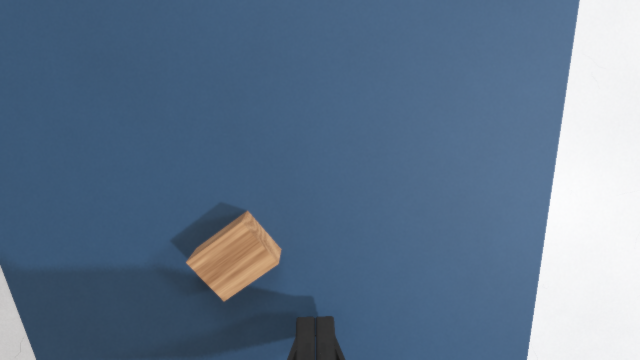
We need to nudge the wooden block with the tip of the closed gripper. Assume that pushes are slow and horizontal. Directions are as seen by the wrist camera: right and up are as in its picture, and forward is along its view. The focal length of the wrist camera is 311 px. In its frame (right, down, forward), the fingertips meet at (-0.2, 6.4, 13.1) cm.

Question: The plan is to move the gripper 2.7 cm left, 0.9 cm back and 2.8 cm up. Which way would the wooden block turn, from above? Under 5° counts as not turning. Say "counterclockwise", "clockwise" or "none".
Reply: none

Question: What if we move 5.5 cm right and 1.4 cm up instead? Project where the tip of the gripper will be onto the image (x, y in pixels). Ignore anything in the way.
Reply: (446, 297)
